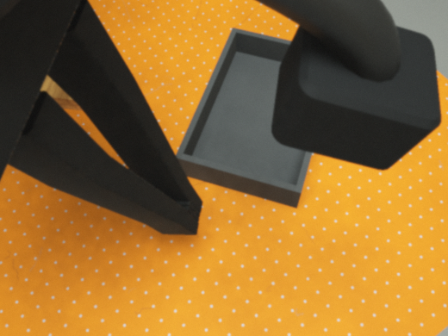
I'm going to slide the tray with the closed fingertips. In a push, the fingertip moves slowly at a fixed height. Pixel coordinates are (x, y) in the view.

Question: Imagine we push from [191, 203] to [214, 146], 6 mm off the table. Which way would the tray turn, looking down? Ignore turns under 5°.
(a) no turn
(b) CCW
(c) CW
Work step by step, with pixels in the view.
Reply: In the view, it goes mostly up.
The center of mass is at [262, 114].
The push's line passes left of the center of mass.
Pushing up, left of the center of mass, turns it clockwise.
Answer: c
